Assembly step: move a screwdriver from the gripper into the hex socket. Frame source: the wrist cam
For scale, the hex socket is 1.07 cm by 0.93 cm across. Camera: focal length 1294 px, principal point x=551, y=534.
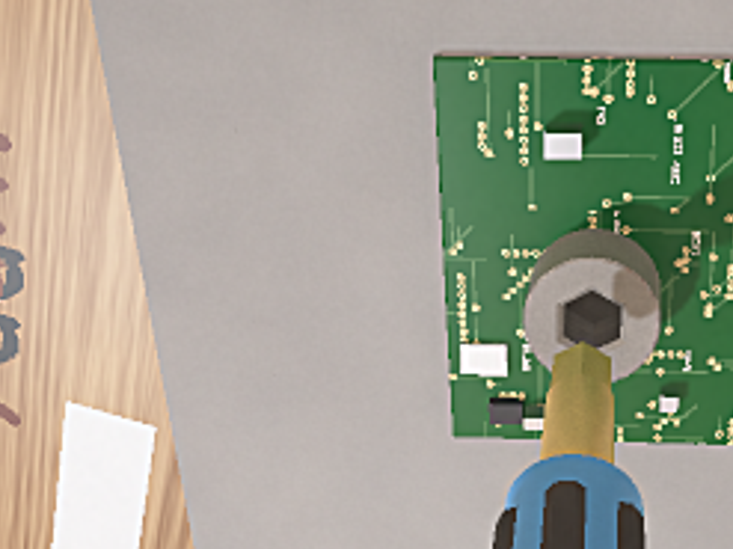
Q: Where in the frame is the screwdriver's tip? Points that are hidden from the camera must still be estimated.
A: x=581, y=369
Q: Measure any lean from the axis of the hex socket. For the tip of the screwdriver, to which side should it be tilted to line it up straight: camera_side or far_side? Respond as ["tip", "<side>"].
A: ["tip", "far_side"]
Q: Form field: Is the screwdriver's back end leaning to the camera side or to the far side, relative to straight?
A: The back end leans 4° to the far side.
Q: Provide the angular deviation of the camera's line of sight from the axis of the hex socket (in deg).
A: 24
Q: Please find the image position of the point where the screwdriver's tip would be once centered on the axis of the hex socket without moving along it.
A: x=586, y=369
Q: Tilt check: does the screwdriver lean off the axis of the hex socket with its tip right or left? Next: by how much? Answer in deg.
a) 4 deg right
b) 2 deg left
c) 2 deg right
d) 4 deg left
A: b
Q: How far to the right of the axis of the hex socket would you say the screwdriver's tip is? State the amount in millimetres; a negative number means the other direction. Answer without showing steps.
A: -0.7
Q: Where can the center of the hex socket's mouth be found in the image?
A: x=591, y=324
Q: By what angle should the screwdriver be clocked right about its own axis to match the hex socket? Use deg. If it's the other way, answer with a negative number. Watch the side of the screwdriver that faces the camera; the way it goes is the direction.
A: -2
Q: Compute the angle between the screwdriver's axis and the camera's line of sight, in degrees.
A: 30
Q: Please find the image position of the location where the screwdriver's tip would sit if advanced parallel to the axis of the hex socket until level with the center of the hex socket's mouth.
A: x=587, y=323
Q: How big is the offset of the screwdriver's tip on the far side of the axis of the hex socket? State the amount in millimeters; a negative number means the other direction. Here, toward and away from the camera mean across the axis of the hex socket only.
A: +0.1
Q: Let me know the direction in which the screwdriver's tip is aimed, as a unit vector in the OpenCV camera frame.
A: [0.05, -0.61, 0.79]
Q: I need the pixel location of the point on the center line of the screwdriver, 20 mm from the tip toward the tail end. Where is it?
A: x=577, y=443
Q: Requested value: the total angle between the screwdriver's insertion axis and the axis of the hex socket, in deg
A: 4
